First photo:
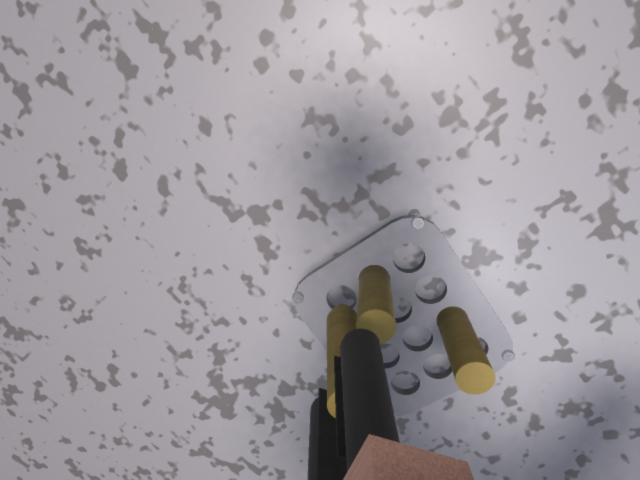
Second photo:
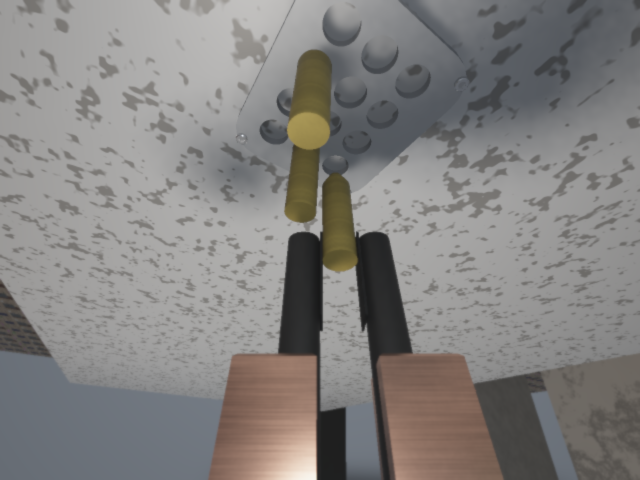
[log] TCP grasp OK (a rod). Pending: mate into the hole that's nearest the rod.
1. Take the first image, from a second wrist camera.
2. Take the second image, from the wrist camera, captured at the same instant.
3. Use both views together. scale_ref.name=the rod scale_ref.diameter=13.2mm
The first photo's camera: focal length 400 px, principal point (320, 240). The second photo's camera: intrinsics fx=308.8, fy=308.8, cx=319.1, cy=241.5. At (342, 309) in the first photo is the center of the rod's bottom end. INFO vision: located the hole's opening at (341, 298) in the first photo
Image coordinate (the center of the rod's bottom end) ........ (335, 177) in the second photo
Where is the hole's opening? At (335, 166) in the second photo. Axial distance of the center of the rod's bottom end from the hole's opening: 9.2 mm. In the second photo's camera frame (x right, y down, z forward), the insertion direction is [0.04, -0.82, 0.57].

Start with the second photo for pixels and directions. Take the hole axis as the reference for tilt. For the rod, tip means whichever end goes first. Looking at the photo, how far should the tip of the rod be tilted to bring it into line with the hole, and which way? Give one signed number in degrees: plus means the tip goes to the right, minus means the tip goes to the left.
2°
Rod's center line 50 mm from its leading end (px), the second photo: (339, 256)

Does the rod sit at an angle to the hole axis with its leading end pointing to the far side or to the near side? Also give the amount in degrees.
Far side, 7°

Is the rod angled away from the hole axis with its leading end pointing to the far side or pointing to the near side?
Far side
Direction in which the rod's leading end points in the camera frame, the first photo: [0.01, -0.39, 0.92]
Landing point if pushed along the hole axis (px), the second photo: (335, 164)

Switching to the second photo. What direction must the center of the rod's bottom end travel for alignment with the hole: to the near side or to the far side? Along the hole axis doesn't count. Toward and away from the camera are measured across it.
Far side

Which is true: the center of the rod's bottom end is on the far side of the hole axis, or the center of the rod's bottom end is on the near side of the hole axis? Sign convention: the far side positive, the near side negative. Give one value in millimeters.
-1
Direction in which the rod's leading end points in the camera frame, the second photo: [0.00, -0.74, 0.67]

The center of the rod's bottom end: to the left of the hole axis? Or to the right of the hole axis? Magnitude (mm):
0 mm
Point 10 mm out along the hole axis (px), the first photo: (340, 309)
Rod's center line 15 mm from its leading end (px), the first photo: (343, 330)
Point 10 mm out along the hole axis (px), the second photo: (335, 180)
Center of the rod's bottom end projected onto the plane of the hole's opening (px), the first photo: (343, 299)

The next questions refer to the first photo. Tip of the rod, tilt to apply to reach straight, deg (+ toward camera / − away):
-4°

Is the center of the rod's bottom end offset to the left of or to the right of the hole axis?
Right

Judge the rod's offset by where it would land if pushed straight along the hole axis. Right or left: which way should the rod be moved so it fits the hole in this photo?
left
